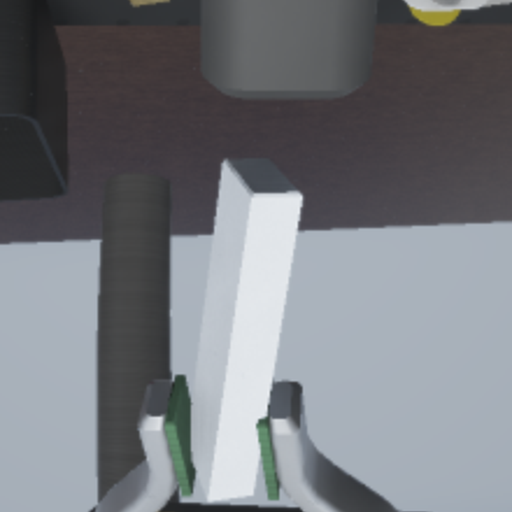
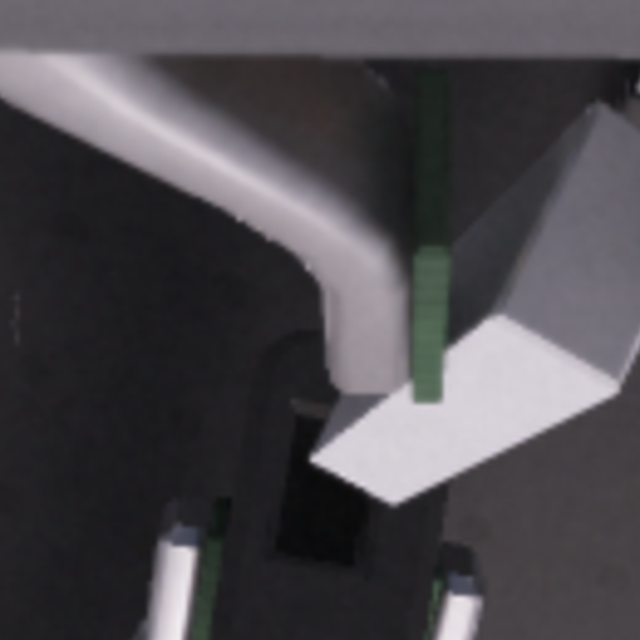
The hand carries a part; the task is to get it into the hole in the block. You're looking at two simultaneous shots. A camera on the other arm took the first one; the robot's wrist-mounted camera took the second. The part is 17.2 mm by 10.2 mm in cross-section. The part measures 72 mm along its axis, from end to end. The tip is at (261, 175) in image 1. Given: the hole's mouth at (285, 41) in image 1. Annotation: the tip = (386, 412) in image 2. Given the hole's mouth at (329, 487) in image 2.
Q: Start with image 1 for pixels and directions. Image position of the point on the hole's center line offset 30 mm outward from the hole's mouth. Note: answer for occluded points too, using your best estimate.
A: (279, 186)
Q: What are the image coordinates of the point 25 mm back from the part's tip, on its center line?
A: (245, 287)
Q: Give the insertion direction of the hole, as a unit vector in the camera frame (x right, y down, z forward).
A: [0.00, -0.90, -0.44]
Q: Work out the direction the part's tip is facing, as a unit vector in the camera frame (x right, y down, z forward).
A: [0.11, -0.94, -0.33]
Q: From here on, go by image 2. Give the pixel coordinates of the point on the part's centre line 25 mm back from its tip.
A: (442, 369)
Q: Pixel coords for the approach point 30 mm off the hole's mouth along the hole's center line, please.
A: (354, 415)
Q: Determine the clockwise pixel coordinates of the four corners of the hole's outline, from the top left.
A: (297, 410), (384, 426), (362, 565), (274, 550)
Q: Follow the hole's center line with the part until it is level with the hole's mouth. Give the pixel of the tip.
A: (358, 480)
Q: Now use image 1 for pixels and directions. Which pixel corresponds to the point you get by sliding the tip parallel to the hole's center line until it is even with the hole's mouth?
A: (266, 38)
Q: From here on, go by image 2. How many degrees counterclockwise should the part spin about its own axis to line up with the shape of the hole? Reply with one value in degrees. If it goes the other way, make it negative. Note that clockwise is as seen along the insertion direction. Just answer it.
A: 17
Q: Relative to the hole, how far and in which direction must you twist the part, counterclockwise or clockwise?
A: Twist it 17° counterclockwise.
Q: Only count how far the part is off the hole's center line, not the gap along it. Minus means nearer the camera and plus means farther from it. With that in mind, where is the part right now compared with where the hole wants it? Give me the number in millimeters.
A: +2.2 mm
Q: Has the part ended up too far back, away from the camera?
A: Yes
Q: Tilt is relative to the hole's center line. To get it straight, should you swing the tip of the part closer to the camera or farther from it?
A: closer
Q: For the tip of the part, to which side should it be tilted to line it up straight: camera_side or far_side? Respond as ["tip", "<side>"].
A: ["tip", "camera_side"]
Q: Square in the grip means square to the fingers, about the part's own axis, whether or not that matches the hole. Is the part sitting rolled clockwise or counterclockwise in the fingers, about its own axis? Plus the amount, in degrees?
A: 27° clockwise
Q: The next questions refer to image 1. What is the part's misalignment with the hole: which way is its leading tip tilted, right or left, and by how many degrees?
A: Right, 6 degrees
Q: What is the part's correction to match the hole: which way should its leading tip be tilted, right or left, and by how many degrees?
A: Left, 6 degrees
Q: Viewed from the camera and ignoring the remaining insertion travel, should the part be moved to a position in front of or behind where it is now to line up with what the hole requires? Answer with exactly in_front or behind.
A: in_front
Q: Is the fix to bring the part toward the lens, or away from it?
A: Toward the lens, 1.3 mm.
